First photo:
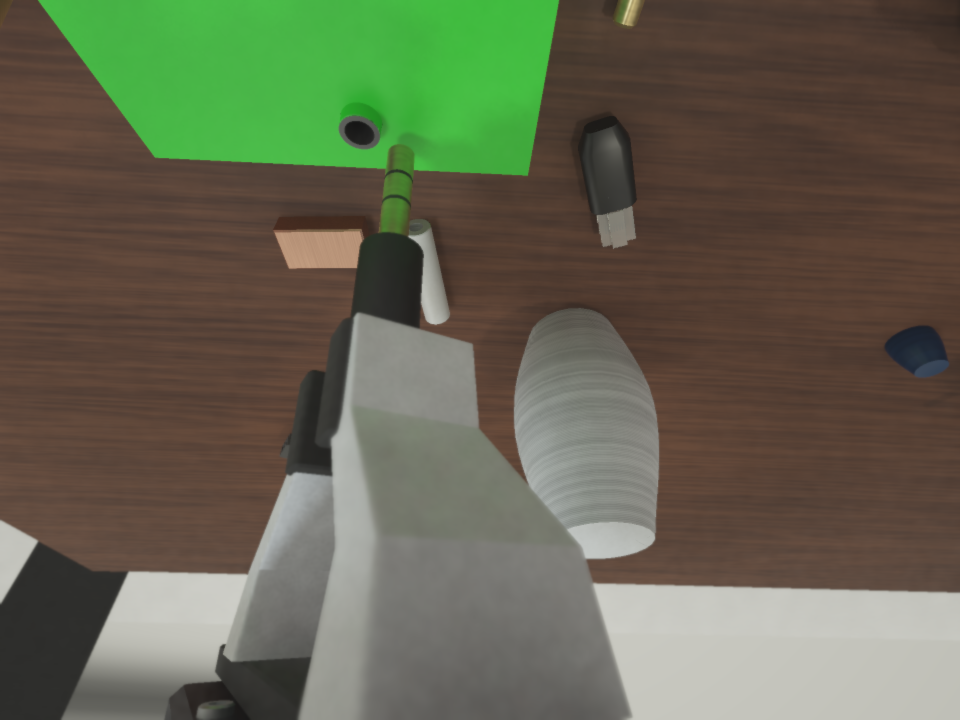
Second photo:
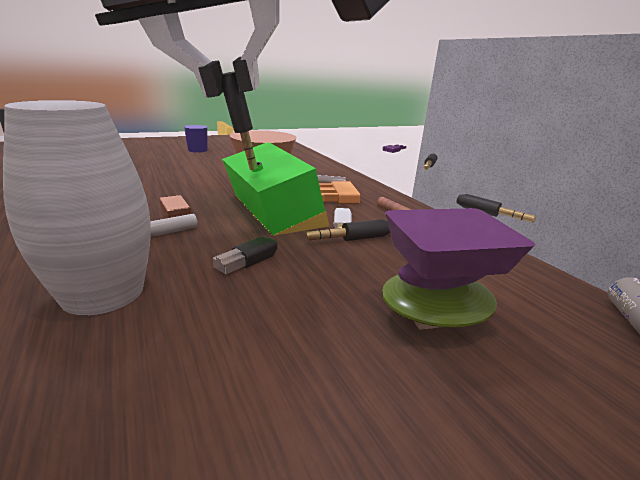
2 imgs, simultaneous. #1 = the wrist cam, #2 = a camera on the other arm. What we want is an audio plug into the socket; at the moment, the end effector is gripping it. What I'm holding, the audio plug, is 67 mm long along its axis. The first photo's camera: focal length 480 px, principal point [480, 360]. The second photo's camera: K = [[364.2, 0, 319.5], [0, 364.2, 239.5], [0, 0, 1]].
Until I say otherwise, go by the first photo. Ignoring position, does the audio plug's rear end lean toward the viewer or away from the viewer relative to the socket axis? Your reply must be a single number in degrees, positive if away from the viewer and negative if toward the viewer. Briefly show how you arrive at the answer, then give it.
If it were straight, the audio plug would be seen about 44° from end-on
It's seen about 41° from end-on
Its rear end leans 44 - 41 = 3° toward the viewer, so its leading end points away from the viewer
=> -3

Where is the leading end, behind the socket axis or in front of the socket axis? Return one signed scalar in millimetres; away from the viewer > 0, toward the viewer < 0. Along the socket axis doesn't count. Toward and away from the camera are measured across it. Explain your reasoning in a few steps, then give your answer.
The first photo: leading end at [401, 152], socket at [359, 133]
The second photo: leading end at [254, 169], socket at [256, 164]
Let g be the gap along the axis, d the offset away from the first photo's camera, and s the offset to the right in the first photo
s ≈ 9.9 mm
In the first photo it looks 1.5 mm out along the axis: 0.69 g + 0.72 d - 0.04 s = 1.5
In the second photo it looks -2.5 mm across the axis (right is positive): -1.0 d - 0.01 s = -2.5
Solving: g = 0.2 mm, d = 2.4 mm
=> 2.4

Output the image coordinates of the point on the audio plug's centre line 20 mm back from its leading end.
[395, 217]

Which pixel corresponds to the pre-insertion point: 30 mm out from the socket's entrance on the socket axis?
[341, 241]

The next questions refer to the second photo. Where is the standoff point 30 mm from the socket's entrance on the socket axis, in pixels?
[243, 126]

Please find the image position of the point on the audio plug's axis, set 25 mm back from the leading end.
[245, 136]

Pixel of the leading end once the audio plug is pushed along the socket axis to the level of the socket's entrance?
[254, 169]

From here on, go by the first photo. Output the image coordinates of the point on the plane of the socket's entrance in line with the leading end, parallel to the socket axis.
[401, 151]

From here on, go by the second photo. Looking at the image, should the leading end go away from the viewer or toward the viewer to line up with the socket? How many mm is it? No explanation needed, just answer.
Away, 9.9 mm

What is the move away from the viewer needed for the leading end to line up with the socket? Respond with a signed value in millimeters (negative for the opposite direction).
9.9
